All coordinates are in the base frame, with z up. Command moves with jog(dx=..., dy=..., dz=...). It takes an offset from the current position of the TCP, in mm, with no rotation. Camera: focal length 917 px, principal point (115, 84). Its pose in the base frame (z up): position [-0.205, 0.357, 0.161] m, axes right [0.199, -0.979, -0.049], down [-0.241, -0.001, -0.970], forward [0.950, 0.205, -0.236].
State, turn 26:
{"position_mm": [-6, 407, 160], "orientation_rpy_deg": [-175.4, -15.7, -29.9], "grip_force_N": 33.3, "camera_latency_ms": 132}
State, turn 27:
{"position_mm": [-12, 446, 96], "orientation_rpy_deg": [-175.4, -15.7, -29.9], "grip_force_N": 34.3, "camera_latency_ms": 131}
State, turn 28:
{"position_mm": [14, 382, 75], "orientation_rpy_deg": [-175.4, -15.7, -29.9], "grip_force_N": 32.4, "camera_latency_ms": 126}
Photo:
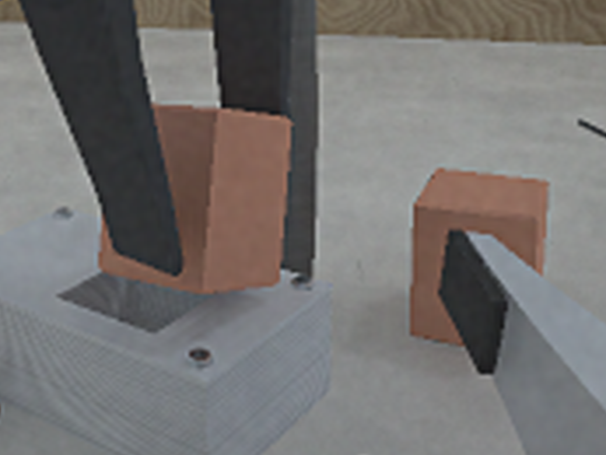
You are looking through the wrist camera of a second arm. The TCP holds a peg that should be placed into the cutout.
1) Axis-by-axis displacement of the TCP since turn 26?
[20, -25, -85]
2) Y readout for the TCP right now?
382 mm
